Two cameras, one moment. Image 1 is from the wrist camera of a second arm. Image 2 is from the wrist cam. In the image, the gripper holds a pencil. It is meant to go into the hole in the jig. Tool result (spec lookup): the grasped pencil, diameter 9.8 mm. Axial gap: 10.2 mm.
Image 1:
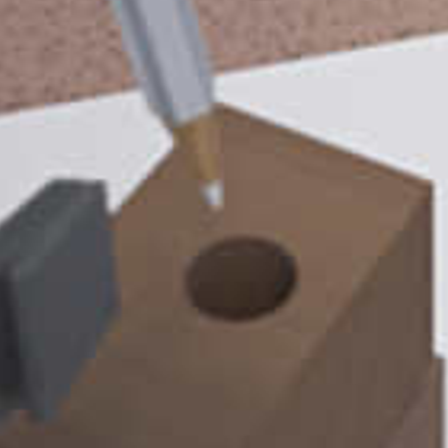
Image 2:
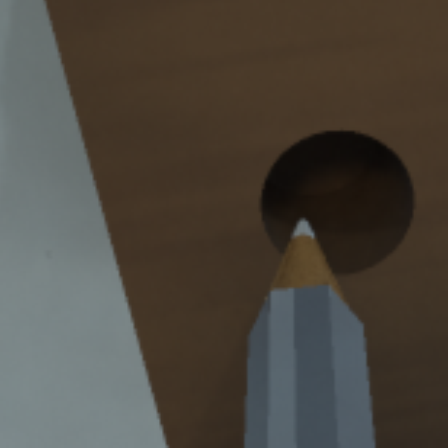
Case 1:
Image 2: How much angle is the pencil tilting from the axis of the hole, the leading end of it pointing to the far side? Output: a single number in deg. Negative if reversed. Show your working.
Leading end at (303, 224)
30 mm back along its center line: (308, 394)
If it were straight, that would be at (349, 375)
The difference has a component of 6.8 px to the far side
At about 10.77 px/mm, that's 6.8 / 10.77 = 0.6 mm
Its back end leans asin(0.6 / 30) = 1° that way, so its leading end points to the near side
Final answer: -1

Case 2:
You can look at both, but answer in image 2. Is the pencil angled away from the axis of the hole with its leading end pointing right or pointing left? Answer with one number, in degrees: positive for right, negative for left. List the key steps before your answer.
Leading end at (303, 224)
30 mm back along its center line: (308, 394)
If it were straight, that would be at (349, 375)
The difference has a component of 45.7 px left
At about 12.61 px/mm, that's 45.7 / 12.61 = 3.6 mm
Its back end leans asin(3.6 / 30) = 7° that way, so its leading end points right
Final answer: 7

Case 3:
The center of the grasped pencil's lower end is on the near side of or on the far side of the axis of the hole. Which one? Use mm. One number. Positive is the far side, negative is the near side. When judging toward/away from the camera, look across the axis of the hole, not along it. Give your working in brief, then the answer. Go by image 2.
Image 2: leading end at (303, 224), hole at (338, 205)
Image 1: leading end at (217, 205), hole at (241, 278)
Let g be the gap along the axis, d the offset away from image 2's camera, and s the offset to the right in image 2
s ≈ -4.1 mm
In image 2 it looks 0.6 mm out along the axis: 0.4 g + 0.91 d + 0.03 s = 0.6
In image 1 it looks 10.6 mm out along the axis: 0.66 g - 0.66 d - 0.37 s = 10.6
Solving: g = 10.1 mm, d = -3.7 mm
Final answer: -3.7
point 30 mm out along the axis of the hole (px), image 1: (219, 127)
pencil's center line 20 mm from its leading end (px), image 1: (183, 100)
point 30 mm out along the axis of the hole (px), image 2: (388, 337)
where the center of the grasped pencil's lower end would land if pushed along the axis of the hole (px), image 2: (291, 185)
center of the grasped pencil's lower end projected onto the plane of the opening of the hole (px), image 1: (225, 253)

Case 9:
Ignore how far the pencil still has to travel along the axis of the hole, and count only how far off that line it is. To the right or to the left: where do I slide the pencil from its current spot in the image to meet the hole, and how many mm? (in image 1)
To the right, 1.7 mm

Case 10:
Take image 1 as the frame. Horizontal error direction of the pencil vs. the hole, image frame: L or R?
L
